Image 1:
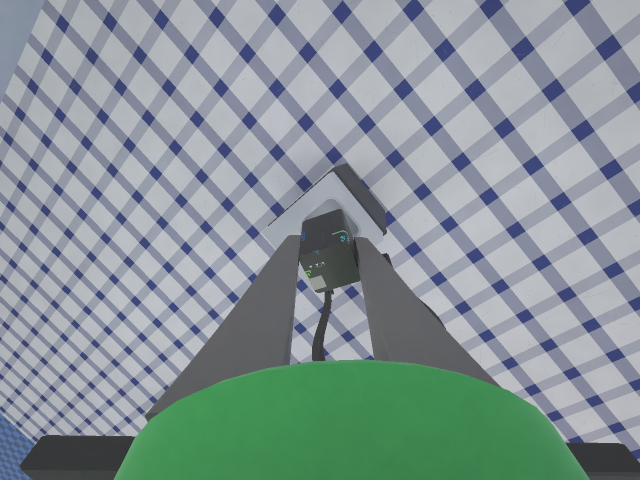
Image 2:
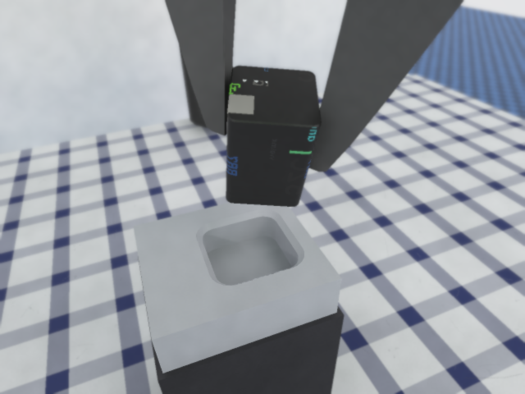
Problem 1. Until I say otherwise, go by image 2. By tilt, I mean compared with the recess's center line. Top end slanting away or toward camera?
toward
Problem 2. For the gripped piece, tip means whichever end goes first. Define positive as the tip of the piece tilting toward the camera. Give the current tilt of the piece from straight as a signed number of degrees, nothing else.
-17
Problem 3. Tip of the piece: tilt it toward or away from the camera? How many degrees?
Toward, 17°
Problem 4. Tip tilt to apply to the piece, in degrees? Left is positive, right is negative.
-6°
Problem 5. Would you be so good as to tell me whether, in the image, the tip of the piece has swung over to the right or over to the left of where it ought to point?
It has swung 6° over to the left.
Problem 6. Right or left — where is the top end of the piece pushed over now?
It is pushed over to the right.
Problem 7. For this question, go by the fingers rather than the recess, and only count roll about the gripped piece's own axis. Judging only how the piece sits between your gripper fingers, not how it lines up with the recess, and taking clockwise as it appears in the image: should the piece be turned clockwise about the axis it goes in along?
Yes
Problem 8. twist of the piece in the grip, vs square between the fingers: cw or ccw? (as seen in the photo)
ccw
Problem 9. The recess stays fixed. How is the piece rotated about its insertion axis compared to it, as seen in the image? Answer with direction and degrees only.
clockwise 21 degrees
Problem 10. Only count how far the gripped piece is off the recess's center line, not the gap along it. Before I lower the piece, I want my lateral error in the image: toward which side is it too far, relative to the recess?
The right.
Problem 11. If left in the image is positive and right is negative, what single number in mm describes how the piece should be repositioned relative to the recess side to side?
+6.0 mm
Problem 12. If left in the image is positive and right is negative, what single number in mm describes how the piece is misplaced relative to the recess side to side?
-6.0 mm
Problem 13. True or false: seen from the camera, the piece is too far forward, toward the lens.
False
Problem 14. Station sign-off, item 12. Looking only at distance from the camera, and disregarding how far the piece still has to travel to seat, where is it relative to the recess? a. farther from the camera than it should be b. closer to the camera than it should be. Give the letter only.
a
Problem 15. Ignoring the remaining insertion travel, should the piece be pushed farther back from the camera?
No.
